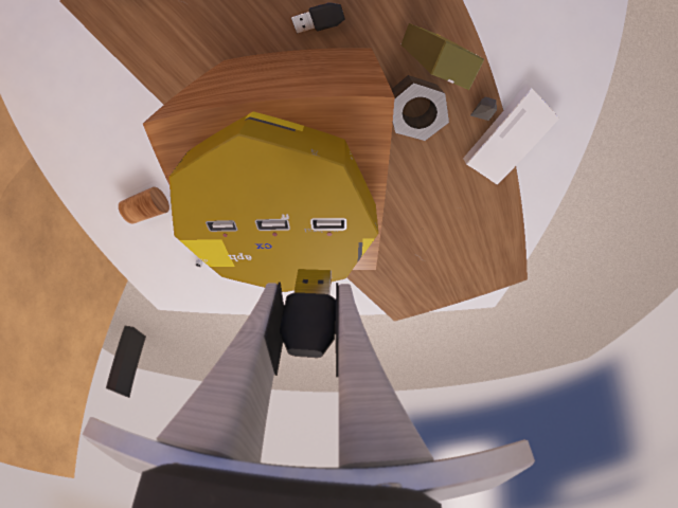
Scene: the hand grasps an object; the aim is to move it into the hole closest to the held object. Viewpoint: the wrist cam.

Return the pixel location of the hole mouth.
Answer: (328, 224)

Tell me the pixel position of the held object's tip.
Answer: (315, 273)

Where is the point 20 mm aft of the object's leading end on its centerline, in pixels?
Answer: (308, 321)

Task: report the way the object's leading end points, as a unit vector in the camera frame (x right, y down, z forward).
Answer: [0.05, -0.72, 0.69]

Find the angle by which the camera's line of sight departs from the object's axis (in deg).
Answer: 51

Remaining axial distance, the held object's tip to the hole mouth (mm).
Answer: 20.1 mm

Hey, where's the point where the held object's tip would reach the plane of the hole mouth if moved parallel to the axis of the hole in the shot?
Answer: (318, 232)

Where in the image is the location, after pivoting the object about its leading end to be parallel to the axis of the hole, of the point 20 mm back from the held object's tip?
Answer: (311, 323)

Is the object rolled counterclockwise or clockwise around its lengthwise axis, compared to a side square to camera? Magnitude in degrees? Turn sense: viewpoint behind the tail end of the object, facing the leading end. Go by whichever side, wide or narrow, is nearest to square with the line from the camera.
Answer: 8° counterclockwise

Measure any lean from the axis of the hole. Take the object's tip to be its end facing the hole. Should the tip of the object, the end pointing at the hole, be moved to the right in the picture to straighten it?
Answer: No

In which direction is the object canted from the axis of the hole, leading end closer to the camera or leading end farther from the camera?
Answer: Farther

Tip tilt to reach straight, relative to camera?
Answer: 5° toward the camera.

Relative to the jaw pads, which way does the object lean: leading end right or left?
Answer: Right

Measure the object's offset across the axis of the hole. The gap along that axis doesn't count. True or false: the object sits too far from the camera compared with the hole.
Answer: True

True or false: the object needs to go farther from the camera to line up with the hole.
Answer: False

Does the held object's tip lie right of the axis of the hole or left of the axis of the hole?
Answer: Left

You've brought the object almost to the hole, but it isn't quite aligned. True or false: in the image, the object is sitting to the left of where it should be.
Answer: True

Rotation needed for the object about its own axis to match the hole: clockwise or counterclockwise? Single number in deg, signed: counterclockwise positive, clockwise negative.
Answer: +1

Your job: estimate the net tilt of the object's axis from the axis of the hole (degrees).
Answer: 5
